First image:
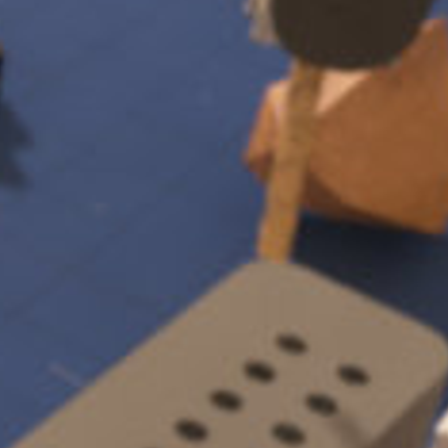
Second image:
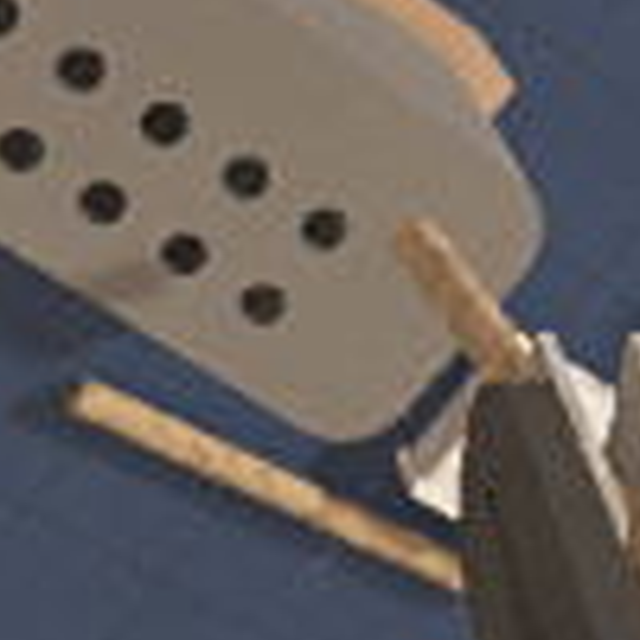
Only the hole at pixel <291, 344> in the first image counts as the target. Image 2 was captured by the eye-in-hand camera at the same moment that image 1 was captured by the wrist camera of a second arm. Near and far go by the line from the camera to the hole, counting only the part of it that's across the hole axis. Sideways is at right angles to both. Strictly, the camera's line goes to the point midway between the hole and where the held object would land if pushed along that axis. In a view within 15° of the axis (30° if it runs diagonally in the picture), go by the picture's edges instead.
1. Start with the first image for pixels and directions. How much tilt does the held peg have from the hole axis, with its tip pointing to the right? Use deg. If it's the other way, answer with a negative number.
3
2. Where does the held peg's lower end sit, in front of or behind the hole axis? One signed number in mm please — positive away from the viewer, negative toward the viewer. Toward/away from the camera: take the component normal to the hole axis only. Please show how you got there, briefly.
The first image: tip at (272, 254), hole at (291, 344)
The second image: tip at (415, 242), hole at (324, 229)
Let g be the gap along the axis, d the offset away from the first image's camera, and s the offset to the right in the first image
s ≈ -5.2 mm
In the first image it looks 11.1 mm out along the axis: 0.82 g + 0.58 d + 0.01 s = 11.1
In the second image it looks 6.6 mm across the axis (right is positive): 0.78 d - 0.63 s = 6.6
Solving: g = 10.6 mm, d = 4.3 mm
Answer: 4.3
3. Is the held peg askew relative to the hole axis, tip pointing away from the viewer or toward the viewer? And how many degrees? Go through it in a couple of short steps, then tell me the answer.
If it were straight, the held peg would be seen about 57° from end-on
It's seen about 62° from end-on
Its back end leans 62 - 57 = 5° away from the viewer, so its tip points toward the viewer
Answer: toward, 5°
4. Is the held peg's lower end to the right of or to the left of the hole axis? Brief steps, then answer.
Tip at (272, 254), hole at (291, 344)
Gap along the axis ≈ 10.6 mm
Pushed straight in, it lands at (256, 316)
Its miss has a component of 41.0 px to the left
Scale that way ≈ 7.84 px/mm
Offset = 41.0 / 7.84 = 5.2 mm
Answer: left
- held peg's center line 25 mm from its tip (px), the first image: (304, 89)
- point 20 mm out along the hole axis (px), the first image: (324, 224)
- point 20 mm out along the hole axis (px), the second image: (370, 341)
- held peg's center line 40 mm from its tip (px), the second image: (597, 487)
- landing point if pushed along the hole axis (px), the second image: (389, 187)
